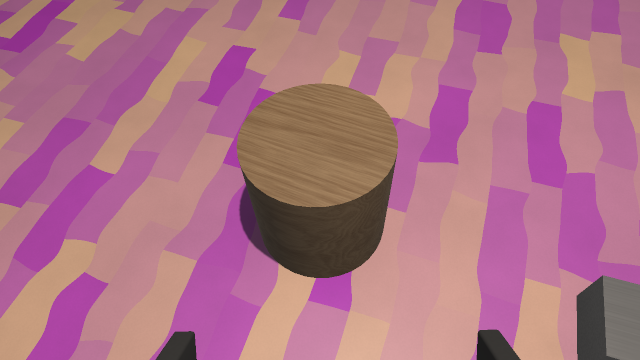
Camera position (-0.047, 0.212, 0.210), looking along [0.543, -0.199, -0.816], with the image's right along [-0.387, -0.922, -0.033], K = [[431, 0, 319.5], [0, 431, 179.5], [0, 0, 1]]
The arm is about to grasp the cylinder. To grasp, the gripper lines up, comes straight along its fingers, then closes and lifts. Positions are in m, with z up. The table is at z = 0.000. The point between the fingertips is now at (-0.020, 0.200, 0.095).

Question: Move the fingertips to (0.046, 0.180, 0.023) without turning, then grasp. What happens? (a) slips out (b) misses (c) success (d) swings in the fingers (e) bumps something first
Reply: a

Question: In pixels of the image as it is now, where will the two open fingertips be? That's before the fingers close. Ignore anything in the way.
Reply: (245, 238) and (393, 236)

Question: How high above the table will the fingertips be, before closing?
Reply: 0.023 m
